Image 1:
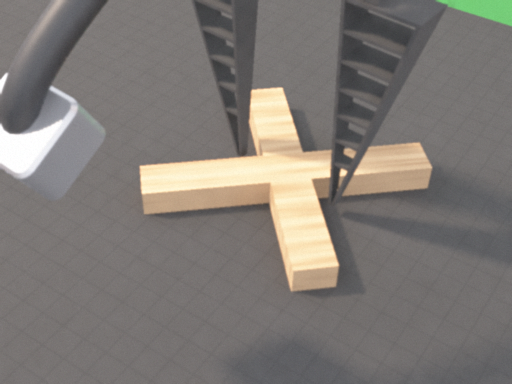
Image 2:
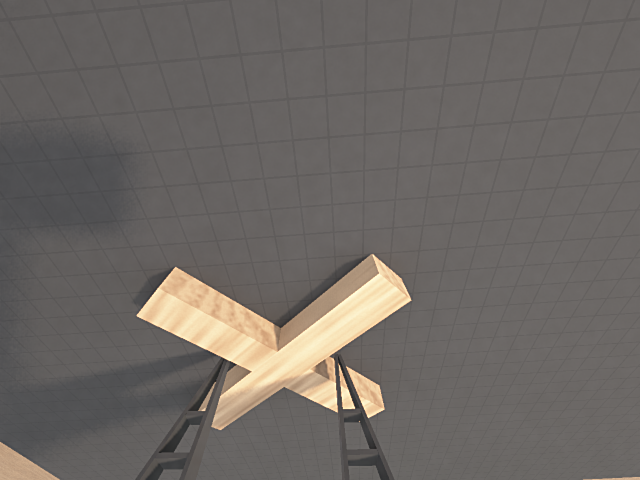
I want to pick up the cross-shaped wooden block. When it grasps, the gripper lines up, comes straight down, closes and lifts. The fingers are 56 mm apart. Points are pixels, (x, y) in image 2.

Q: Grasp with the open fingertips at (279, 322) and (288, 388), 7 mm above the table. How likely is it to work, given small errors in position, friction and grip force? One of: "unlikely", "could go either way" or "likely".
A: likely
